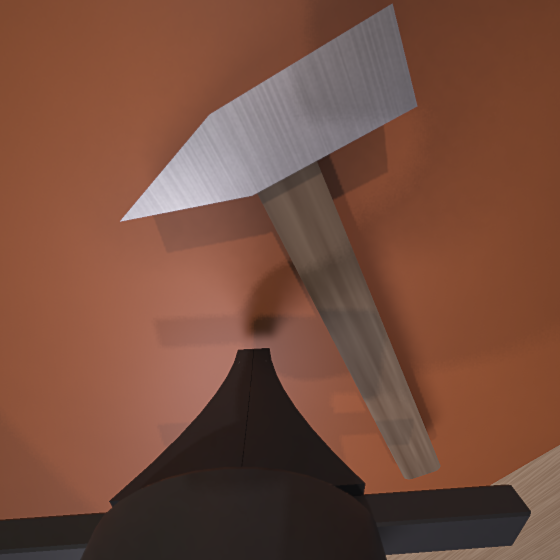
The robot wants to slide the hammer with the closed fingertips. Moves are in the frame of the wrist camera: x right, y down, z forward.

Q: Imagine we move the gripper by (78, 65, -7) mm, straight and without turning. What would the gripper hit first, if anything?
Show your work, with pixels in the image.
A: Path of the gripper's tip: (254, 354) to (443, 517)
Height above the table: 7 mm to 43 mm
Nothing is in the way.
Answer: Nothing
